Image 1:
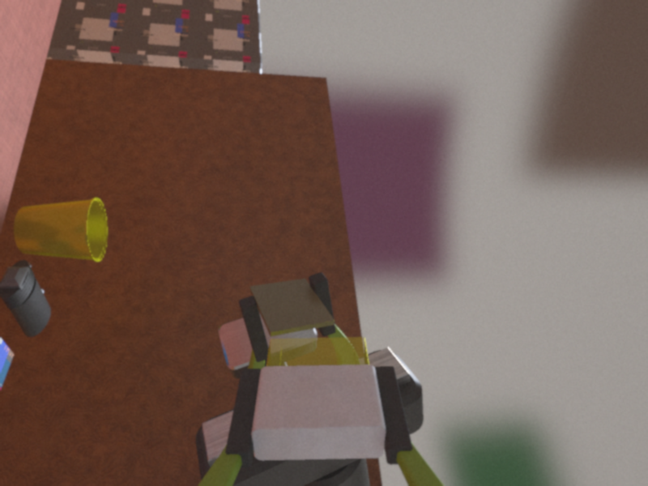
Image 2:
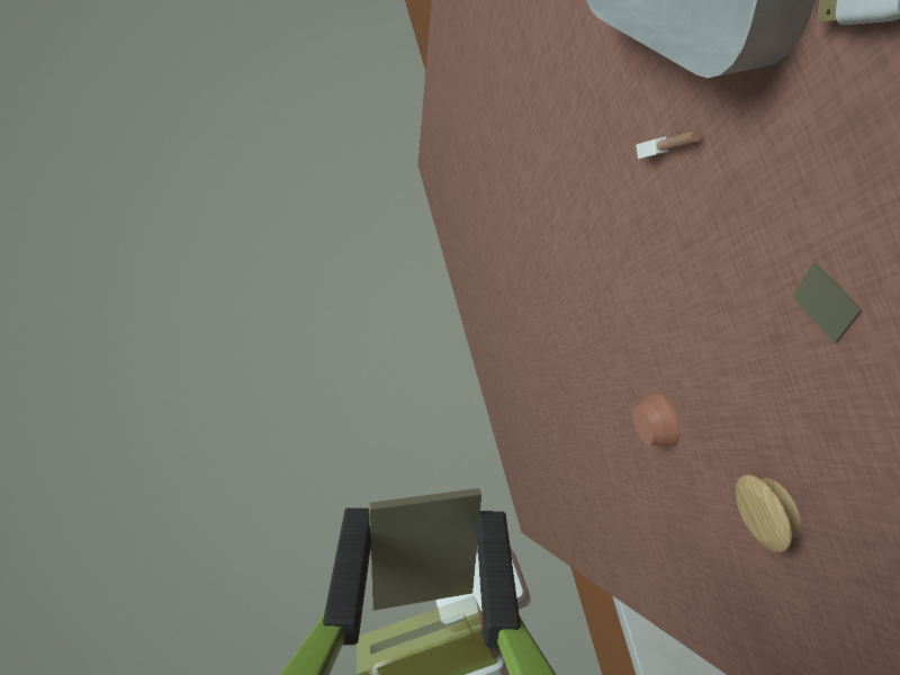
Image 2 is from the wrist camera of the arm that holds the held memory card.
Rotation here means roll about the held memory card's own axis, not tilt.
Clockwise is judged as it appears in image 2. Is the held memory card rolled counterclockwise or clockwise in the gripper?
counterclockwise

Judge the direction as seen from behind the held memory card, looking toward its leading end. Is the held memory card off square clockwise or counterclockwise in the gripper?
counterclockwise

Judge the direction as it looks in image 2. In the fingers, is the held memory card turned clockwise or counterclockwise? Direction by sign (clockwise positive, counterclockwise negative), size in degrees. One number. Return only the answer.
-12
